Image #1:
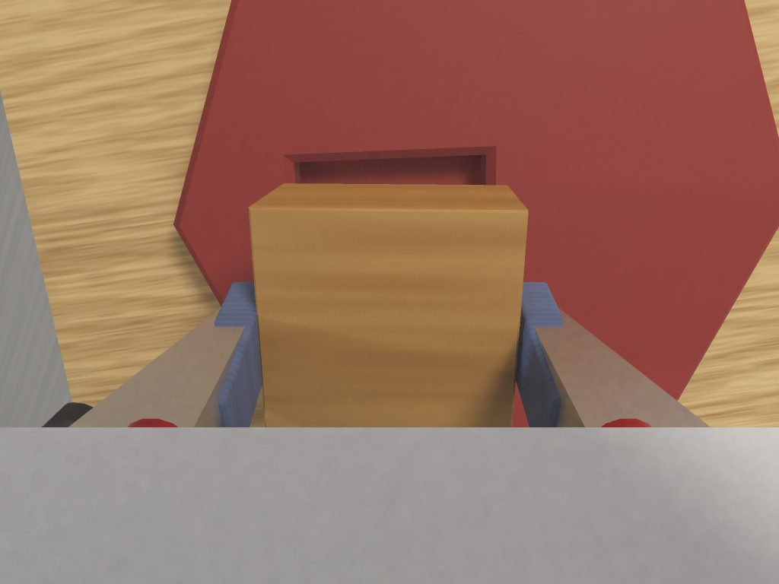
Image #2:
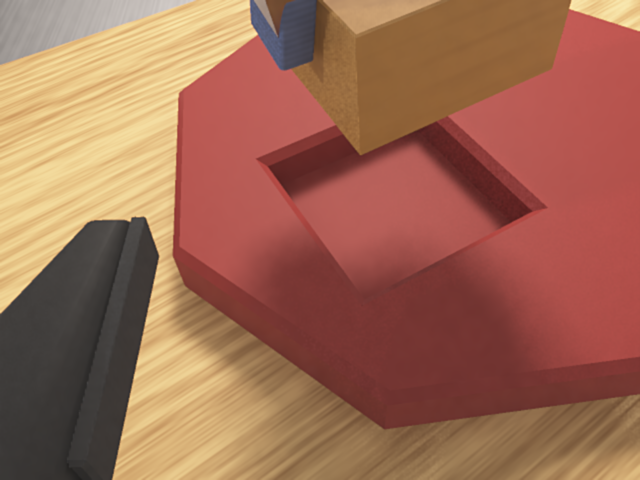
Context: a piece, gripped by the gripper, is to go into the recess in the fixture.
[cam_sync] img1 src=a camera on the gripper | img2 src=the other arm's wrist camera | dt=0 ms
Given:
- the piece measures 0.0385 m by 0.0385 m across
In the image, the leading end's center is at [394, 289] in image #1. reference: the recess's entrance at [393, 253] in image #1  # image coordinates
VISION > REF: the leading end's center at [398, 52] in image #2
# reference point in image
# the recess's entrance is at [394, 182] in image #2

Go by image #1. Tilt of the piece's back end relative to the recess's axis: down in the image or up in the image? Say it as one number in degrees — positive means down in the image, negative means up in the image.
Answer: 0

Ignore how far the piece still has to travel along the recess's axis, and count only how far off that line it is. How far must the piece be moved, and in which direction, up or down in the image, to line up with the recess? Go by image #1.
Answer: 2.1 mm down

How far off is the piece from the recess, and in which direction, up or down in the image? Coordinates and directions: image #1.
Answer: 2.1 mm up

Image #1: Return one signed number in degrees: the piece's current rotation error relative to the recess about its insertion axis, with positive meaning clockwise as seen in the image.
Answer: 2

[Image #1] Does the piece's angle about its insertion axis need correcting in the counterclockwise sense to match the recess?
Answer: Yes.

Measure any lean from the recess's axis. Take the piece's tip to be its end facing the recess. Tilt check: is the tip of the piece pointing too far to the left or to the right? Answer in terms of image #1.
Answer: right

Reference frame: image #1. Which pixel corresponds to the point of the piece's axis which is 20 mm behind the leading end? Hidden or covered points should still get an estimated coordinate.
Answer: [387, 331]

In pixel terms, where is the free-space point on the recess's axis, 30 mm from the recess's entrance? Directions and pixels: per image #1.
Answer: [394, 294]

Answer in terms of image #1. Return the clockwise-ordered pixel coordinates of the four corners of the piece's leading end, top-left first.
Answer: [283, 183], [507, 184], [494, 386], [295, 381]

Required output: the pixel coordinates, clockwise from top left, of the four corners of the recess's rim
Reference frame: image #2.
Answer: [266, 160], [417, 96], [534, 205], [364, 294]

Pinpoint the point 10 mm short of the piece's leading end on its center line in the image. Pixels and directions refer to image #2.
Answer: [400, 4]

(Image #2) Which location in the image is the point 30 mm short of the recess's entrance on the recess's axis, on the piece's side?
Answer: [403, 74]

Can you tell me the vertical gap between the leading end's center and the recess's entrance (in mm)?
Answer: 33.6 mm

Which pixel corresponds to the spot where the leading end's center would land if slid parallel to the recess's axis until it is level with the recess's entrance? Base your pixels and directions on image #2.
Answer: [389, 176]

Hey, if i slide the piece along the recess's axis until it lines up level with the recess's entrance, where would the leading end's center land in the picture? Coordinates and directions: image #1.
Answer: [393, 245]
